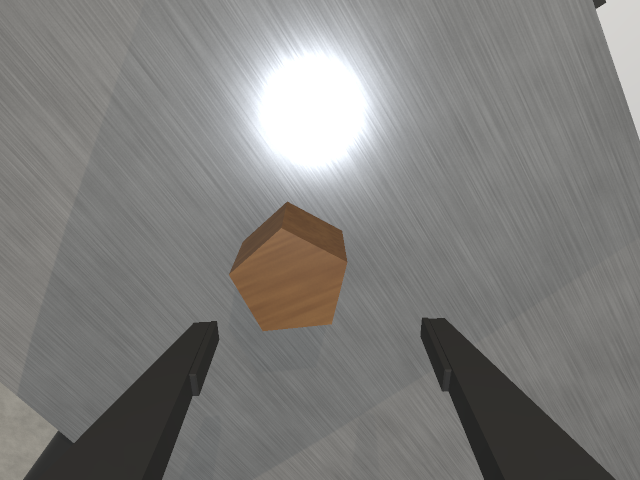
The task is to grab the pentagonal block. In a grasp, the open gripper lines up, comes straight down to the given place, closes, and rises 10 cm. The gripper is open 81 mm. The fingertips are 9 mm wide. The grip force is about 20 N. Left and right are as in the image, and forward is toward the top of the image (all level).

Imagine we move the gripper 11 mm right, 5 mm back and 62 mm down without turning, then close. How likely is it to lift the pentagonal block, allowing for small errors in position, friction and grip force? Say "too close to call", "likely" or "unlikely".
unlikely
